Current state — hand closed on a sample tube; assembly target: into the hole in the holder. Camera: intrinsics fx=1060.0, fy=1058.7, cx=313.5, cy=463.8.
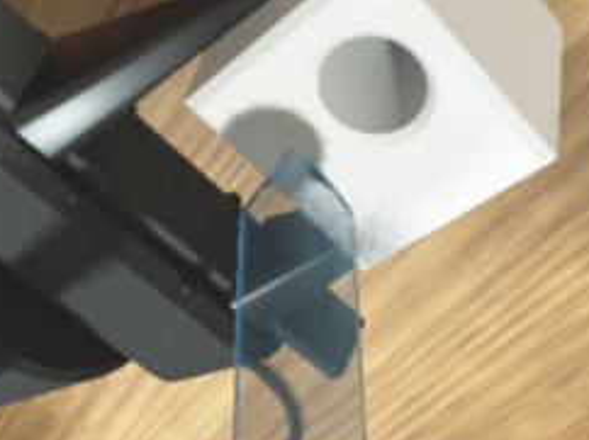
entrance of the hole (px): (370, 93)
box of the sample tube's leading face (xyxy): [283, 148, 310, 169]
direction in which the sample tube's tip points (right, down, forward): [-0.02, -0.82, 0.58]
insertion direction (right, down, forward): [0.16, -0.80, 0.58]
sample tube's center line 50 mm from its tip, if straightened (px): (235, 385)
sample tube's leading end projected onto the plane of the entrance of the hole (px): (307, 119)
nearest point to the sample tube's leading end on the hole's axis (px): (362, 133)

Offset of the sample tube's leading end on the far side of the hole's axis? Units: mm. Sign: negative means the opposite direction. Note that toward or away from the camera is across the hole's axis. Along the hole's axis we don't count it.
8

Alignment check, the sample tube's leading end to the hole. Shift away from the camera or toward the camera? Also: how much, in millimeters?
toward, 8 mm

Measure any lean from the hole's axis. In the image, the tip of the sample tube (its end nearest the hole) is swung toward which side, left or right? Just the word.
left

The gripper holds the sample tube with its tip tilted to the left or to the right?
The tip is tilted to the left.

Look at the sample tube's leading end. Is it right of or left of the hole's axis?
left

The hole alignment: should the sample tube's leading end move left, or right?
right
